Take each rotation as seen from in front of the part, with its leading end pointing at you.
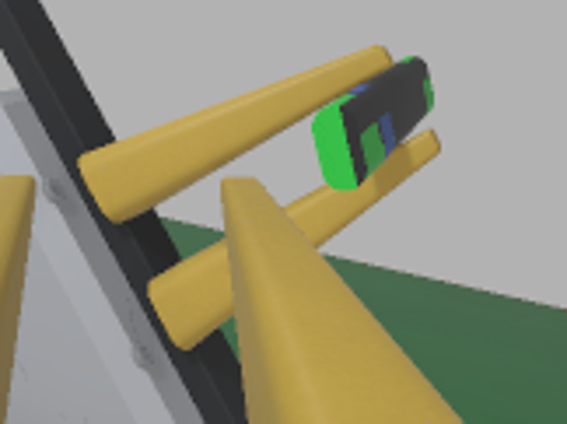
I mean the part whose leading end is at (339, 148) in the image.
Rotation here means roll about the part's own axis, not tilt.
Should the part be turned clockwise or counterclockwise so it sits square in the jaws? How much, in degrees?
18° counterclockwise
